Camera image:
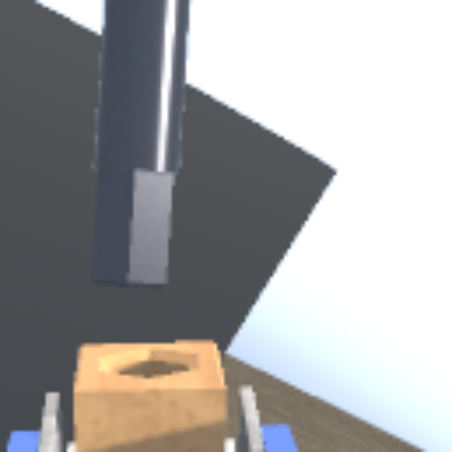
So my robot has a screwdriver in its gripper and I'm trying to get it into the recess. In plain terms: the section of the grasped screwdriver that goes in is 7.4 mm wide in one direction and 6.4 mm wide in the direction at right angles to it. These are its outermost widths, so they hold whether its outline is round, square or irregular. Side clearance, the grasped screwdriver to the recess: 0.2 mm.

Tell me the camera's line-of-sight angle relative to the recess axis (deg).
74°

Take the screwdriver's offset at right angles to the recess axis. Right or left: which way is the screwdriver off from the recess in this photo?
It's off to the left.

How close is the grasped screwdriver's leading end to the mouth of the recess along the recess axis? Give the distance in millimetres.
5.8 mm

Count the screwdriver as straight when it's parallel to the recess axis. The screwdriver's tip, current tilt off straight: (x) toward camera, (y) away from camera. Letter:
x

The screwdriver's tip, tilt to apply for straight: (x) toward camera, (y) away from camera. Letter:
y

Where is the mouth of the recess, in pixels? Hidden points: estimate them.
(148, 362)

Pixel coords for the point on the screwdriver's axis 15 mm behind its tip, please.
(139, 114)

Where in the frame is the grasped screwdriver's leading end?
(128, 285)

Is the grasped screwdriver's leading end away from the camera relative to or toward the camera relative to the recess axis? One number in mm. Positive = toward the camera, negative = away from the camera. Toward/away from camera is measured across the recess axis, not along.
-4.1

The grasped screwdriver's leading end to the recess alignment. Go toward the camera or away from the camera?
toward

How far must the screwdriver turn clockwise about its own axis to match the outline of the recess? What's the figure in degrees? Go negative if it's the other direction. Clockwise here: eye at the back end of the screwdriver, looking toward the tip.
-1

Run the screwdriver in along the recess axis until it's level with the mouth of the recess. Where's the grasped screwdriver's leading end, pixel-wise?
(130, 350)
